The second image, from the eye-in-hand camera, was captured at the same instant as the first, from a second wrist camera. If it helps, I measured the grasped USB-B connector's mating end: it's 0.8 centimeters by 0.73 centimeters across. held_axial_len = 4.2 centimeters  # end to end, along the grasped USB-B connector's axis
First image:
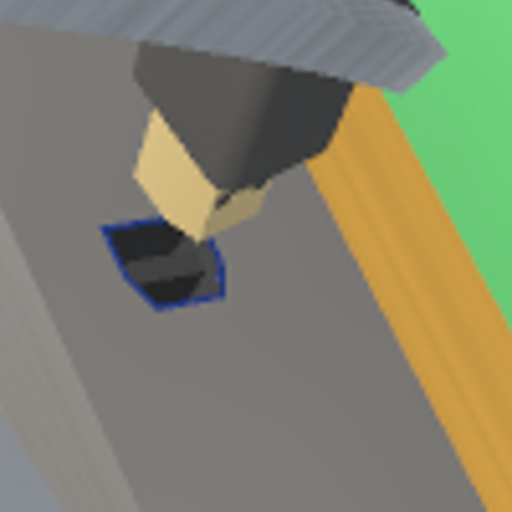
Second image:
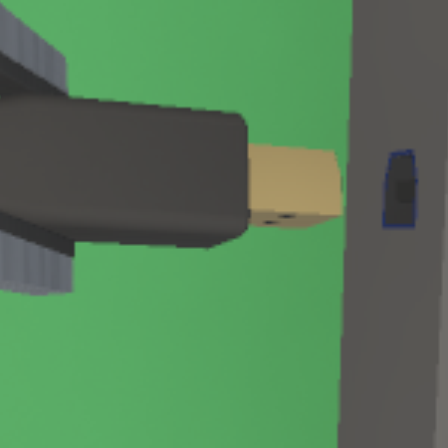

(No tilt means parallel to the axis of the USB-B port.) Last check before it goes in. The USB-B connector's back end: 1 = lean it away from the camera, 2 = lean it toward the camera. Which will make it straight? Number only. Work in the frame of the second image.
1

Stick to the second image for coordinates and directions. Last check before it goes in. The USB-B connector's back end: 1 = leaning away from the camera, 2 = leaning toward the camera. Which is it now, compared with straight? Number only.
2

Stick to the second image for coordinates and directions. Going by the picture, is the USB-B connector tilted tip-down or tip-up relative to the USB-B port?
tip-down

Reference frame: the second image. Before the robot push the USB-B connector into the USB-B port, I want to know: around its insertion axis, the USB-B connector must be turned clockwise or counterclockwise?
Clockwise
